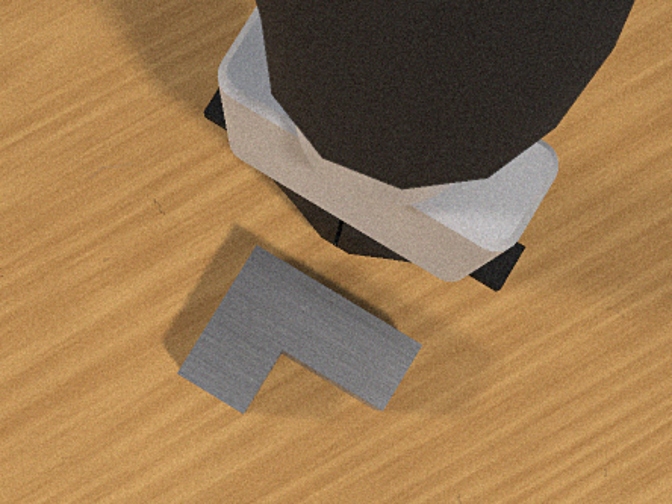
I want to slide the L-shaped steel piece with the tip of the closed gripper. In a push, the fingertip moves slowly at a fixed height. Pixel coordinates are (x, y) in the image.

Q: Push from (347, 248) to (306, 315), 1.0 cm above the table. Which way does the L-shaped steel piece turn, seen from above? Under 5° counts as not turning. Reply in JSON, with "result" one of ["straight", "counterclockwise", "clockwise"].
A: {"result": "straight"}
